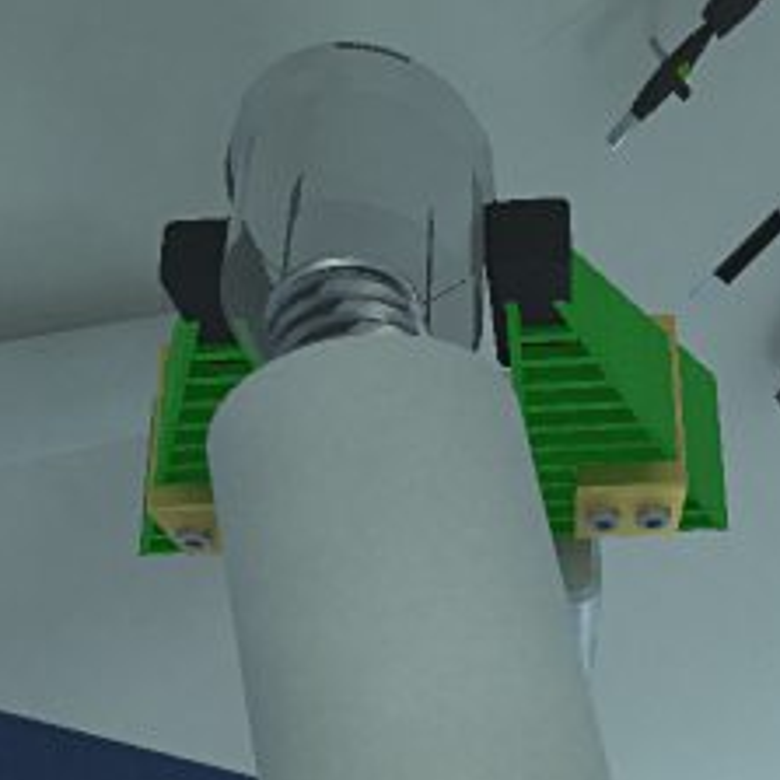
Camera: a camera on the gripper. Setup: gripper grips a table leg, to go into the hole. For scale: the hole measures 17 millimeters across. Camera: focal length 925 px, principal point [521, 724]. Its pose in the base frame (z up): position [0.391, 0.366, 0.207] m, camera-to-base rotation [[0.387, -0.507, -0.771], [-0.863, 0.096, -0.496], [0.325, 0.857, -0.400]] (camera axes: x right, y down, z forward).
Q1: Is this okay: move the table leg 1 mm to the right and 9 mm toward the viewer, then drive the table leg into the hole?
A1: Not yet. That move goes the wrong way. Swing the table leg's back end 13 degrees to the left and 3 degrees toward the viewer, pivoting on its leading end. Shift the table leg 1 mm to the right and 9 mm away from the viewer. Then slide it straight in.

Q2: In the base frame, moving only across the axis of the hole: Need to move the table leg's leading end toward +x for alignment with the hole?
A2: no

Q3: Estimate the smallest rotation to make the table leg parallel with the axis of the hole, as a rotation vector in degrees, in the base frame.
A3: [-13, 0, -2]

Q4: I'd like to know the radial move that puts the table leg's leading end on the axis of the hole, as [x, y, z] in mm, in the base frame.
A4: [-8.9, -3.2, -0.5]

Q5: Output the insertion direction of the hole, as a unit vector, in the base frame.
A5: [0.16, -0.27, -0.95]
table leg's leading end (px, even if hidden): [342, 312]
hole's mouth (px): [354, 317]
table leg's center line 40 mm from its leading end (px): [415, 674]
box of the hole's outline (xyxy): [278, 253, 429, 372]
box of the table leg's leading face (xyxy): [268, 254, 413, 362]
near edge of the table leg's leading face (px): [347, 254]
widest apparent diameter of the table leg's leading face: 145 px
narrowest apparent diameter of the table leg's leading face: 107 px
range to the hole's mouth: 11.7 cm
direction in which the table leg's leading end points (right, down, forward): [-0.22, -0.93, 0.30]
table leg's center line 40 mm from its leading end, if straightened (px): [310, 666]
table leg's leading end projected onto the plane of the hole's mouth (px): [347, 245]
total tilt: 13 degrees
